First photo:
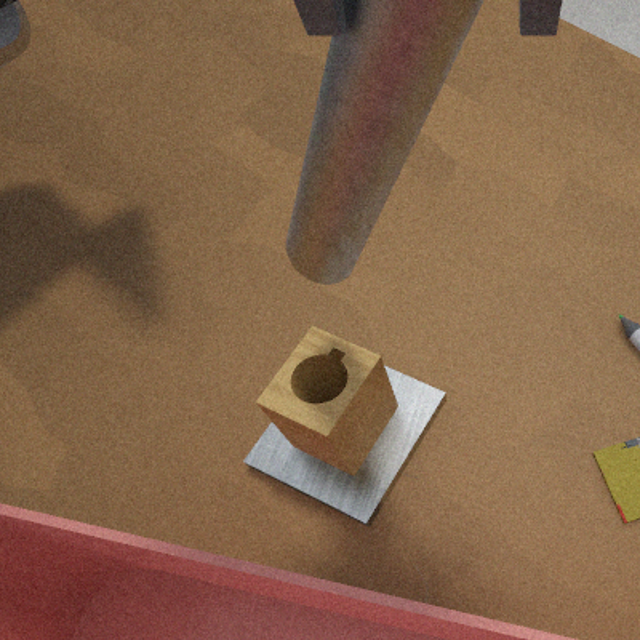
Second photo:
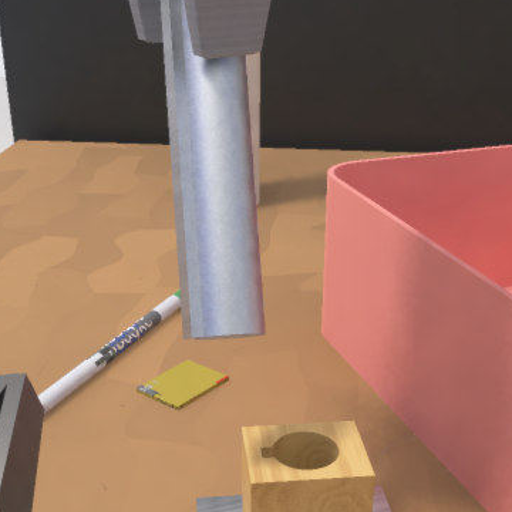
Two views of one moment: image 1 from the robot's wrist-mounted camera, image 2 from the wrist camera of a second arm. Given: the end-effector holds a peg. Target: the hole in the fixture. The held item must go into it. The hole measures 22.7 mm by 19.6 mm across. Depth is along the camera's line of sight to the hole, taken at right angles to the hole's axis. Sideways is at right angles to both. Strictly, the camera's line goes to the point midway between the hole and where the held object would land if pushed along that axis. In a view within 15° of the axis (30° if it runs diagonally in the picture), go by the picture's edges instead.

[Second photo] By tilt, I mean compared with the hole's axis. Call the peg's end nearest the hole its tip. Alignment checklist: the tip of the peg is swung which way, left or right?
right

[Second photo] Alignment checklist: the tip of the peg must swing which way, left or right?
left

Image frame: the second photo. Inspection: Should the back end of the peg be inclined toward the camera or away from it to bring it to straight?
The back end should be inclined 30° toward the camera.

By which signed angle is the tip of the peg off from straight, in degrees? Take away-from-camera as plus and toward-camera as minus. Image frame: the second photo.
-30°

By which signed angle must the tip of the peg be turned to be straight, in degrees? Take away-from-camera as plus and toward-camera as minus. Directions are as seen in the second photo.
+30°

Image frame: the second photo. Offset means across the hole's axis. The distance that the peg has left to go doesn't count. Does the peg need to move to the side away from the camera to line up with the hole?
Yes

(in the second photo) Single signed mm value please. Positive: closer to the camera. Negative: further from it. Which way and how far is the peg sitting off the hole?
2

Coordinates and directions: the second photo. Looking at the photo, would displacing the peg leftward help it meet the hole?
No
